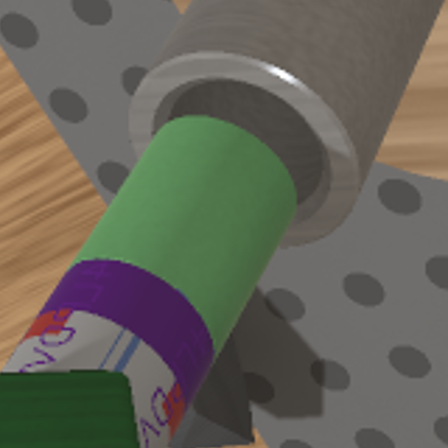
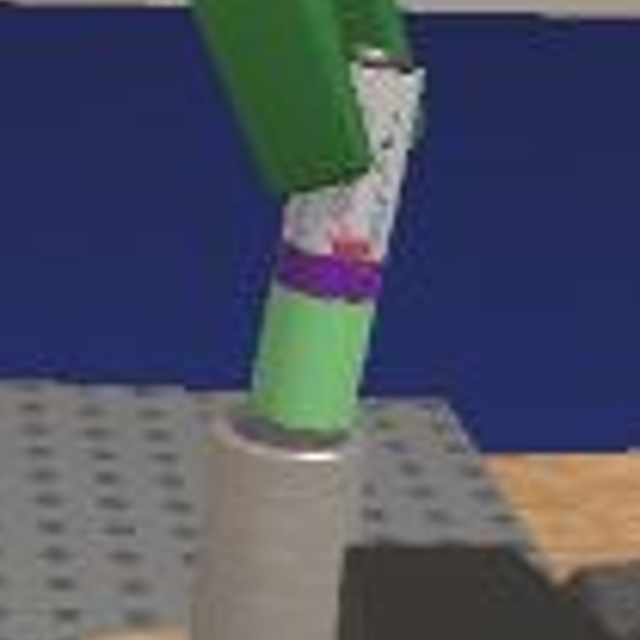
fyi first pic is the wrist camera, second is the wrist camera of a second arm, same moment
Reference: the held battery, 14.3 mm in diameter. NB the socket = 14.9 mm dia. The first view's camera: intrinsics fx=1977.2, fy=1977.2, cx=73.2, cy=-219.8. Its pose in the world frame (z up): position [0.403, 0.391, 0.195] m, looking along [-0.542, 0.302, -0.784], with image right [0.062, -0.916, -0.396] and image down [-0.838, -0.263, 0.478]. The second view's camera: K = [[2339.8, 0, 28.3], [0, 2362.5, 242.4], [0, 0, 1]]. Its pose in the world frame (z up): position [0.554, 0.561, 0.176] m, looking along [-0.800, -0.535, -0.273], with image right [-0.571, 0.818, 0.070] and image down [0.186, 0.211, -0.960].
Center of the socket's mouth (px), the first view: (240, 154)
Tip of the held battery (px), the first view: (224, 175)
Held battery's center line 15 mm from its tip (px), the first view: (153, 293)
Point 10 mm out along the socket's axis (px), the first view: (202, 227)
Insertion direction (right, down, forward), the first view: [0.40, -0.48, 0.78]
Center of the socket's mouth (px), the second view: (288, 427)
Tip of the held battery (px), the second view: (299, 414)
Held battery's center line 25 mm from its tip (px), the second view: (334, 240)
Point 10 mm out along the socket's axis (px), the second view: (296, 358)
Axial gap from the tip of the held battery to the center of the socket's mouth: 1.7 mm
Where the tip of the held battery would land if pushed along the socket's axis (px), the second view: (297, 426)
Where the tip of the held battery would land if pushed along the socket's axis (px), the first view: (231, 163)
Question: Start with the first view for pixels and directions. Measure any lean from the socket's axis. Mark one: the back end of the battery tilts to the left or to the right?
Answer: left
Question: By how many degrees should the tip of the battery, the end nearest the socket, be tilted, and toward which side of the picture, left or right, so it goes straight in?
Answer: 2° to the left
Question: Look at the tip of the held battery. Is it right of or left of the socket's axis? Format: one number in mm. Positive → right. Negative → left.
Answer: -0.4
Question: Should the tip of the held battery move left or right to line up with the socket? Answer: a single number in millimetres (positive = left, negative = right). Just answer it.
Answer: -0.4
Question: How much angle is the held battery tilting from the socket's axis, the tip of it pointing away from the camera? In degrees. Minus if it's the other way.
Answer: -5
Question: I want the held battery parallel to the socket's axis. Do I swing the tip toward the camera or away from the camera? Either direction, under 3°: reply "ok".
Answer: Away
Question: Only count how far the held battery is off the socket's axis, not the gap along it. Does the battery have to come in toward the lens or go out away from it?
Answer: in
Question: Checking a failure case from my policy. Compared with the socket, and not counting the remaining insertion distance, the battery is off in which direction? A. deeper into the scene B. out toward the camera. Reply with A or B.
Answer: A
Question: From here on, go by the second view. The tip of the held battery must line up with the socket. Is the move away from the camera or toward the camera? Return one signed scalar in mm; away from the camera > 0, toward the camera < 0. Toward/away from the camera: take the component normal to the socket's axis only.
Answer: -0.9
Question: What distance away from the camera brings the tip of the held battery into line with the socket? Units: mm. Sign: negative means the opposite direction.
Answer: -0.9
